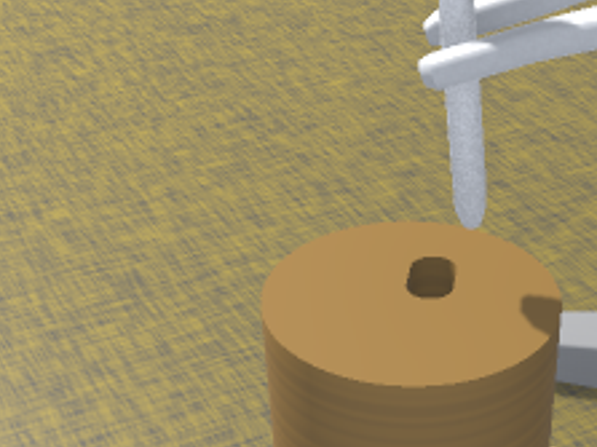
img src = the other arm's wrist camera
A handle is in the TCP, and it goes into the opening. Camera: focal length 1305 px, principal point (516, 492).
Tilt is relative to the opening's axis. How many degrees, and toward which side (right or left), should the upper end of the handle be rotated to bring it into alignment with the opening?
5° to the right
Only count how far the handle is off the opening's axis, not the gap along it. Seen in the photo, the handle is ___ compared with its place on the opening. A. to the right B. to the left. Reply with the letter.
A
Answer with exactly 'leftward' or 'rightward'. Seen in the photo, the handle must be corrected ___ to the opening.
leftward
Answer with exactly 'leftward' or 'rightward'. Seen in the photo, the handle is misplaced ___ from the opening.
rightward
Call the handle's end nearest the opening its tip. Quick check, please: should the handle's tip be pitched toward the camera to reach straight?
Yes
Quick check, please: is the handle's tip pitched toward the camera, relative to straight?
No
